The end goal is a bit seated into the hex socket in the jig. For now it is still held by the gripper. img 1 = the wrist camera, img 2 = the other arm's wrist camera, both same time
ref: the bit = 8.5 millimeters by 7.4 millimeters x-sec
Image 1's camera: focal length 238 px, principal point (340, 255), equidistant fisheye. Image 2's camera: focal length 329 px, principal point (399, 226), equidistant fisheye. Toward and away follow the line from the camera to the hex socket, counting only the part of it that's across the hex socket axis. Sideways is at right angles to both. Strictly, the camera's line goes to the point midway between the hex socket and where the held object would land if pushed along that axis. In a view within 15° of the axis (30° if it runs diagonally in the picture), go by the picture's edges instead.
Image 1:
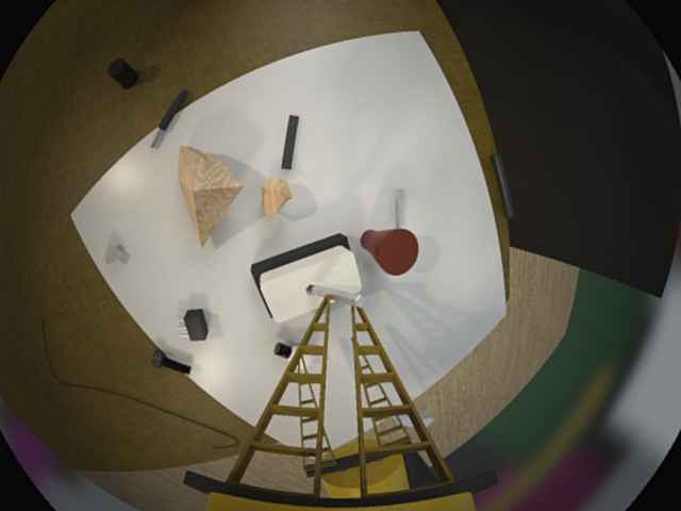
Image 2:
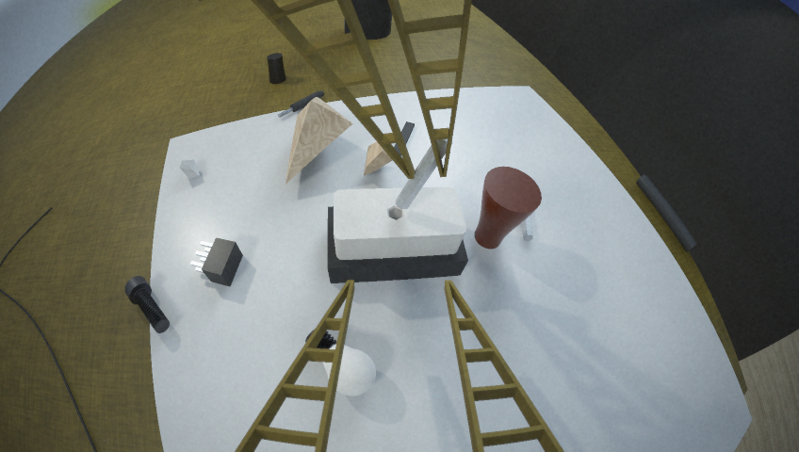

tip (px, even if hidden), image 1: (316, 290)
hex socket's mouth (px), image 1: (311, 290)
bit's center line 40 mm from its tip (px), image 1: (350, 299)
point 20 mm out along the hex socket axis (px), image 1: (317, 300)
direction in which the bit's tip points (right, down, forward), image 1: [-0.61, -0.02, 0.79]
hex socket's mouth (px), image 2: (395, 212)
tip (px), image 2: (401, 204)
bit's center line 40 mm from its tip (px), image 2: (436, 151)
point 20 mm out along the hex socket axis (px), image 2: (399, 189)
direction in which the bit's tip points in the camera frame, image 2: [-0.44, 0.62, 0.65]
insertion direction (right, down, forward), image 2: [-0.10, 0.58, 0.81]
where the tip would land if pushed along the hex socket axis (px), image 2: (400, 210)
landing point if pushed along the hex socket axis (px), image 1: (314, 287)

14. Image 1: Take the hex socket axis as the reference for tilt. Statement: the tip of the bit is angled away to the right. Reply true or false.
false

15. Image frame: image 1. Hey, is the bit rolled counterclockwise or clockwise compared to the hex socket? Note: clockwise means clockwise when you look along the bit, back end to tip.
clockwise

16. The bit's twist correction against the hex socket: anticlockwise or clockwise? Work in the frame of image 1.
The twist correction is anticlockwise.

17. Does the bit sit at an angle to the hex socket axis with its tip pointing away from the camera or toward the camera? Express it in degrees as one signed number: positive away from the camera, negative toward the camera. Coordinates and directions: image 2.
-10

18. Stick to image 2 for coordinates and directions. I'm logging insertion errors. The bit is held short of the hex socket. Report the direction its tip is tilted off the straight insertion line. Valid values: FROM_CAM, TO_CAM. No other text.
TO_CAM
